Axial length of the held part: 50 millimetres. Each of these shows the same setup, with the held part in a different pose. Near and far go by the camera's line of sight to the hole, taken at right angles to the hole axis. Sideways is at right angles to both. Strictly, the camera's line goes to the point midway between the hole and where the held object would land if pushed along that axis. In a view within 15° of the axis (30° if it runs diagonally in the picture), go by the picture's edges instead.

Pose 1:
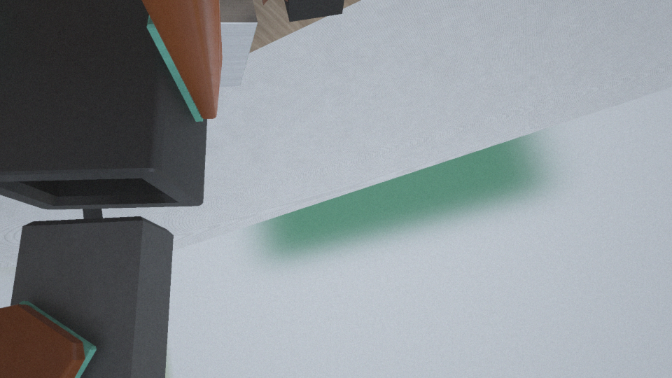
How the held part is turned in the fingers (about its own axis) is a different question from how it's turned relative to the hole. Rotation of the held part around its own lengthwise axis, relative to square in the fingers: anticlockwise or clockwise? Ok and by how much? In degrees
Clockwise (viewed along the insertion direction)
Clockwise, 6.5°

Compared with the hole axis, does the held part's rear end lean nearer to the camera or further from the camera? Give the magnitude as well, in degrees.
Nearer, 2.1°

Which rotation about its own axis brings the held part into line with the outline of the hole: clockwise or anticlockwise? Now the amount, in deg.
Clockwise, 1.9°

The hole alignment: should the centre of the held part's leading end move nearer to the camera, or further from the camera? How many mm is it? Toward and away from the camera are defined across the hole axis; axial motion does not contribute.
0 mm

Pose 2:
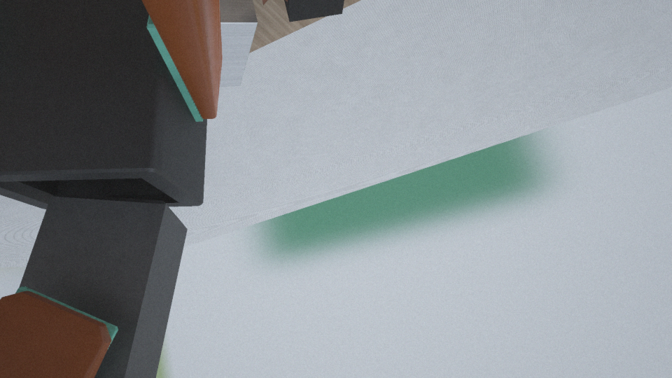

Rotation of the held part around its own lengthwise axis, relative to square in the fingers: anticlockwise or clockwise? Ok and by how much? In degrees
Anticlockwise, 10.2°

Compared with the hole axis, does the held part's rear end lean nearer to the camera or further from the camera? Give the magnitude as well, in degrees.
Nearer, 6.4°

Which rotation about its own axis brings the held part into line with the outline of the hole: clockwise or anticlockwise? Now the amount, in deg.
Anticlockwise, 0.7°

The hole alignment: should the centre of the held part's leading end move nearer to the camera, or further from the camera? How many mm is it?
Nearer, 2 mm
